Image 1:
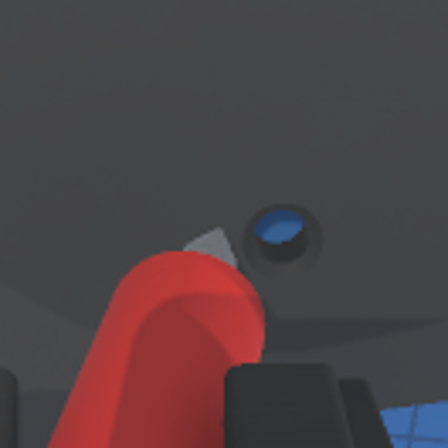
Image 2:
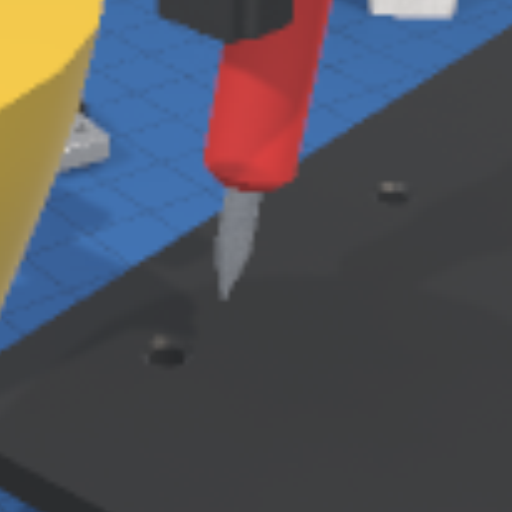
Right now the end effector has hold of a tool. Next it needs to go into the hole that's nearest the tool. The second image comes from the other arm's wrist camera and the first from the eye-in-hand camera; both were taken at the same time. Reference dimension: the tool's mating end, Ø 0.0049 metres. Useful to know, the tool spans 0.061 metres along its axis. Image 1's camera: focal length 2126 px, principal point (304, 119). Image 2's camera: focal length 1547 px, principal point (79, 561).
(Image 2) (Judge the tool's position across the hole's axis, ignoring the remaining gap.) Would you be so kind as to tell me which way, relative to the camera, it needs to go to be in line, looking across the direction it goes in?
Toward the camera

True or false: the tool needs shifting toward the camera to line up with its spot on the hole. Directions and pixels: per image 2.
True

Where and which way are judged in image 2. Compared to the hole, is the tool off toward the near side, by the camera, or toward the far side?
Toward the far side, 1.8 mm.

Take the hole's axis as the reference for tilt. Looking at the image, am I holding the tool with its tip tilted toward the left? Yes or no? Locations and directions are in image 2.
Yes

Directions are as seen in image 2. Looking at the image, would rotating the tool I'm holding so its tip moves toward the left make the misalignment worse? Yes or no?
Yes

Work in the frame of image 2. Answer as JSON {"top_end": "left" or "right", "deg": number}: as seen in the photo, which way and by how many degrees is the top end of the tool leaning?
{"top_end": "right", "deg": 7}

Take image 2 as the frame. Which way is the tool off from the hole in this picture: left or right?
right

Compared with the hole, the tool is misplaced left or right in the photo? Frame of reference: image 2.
Right

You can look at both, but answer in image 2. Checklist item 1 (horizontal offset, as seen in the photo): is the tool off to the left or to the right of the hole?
Right

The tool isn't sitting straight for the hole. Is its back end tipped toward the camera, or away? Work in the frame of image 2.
Away

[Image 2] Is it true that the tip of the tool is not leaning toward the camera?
No
